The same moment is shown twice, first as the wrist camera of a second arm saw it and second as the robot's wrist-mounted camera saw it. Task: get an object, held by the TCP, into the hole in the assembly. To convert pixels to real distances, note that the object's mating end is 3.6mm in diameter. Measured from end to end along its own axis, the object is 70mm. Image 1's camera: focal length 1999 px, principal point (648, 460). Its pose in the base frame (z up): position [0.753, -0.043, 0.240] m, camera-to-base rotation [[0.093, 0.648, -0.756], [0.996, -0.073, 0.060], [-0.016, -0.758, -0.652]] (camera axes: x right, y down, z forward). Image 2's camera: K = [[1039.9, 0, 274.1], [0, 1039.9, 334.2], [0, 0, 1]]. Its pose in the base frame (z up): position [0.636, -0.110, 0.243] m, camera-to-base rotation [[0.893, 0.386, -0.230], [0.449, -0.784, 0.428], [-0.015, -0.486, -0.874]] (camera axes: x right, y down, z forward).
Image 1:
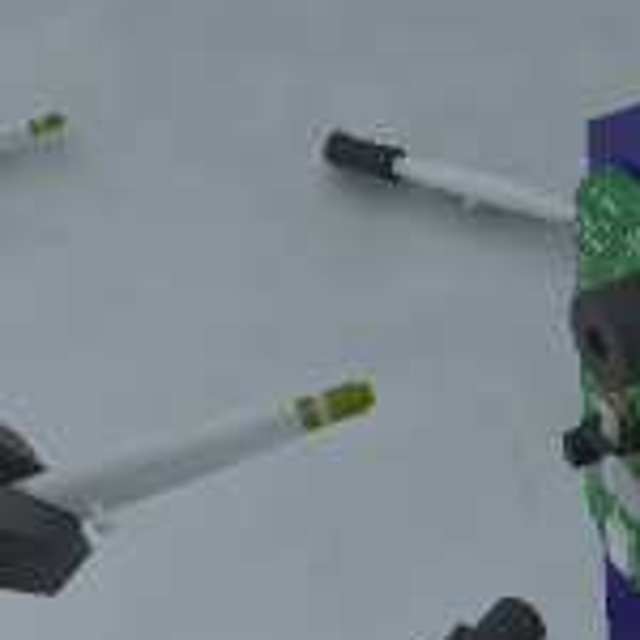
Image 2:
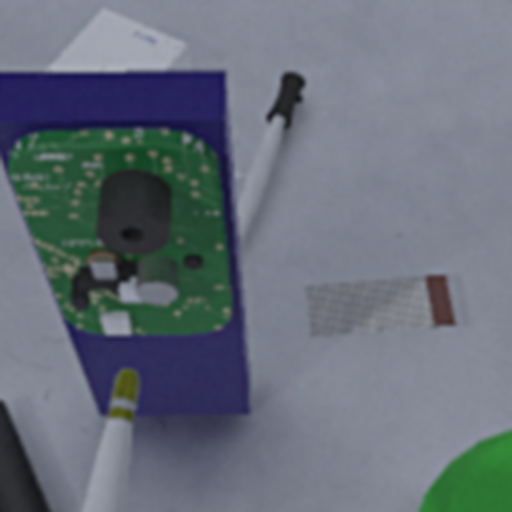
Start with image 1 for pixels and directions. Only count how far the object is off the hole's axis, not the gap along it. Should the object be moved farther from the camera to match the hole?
Yes
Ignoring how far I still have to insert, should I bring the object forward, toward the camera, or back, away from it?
I should bring it back.
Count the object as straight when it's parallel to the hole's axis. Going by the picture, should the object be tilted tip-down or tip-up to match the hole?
tip-up
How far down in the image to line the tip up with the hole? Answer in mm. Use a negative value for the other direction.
3.8
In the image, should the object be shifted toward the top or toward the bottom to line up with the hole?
Toward the bottom
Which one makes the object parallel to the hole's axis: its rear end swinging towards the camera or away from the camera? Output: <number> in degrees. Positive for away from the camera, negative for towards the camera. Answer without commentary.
-5.9
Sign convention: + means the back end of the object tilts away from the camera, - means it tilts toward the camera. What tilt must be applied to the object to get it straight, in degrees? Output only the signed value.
-5.9
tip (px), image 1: (370, 393)
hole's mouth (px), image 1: (596, 343)
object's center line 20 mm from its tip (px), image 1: (190, 453)
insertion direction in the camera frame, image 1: [0.85, -0.36, 0.39]
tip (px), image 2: (129, 371)
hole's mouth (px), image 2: (132, 234)
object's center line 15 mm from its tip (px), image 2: (111, 468)
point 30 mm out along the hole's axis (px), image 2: (119, 397)
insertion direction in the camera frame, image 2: [0.00, -0.87, 0.49]
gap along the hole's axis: 29.3 mm
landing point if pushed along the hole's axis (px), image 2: (141, 209)
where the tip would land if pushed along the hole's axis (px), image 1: (605, 304)
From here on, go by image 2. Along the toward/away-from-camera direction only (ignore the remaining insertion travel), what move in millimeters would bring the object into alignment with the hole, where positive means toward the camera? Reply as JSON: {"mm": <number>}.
{"mm": -7.4}
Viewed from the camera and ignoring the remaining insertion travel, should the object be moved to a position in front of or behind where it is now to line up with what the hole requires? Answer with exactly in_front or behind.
behind
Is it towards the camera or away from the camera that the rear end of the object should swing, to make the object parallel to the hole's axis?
towards
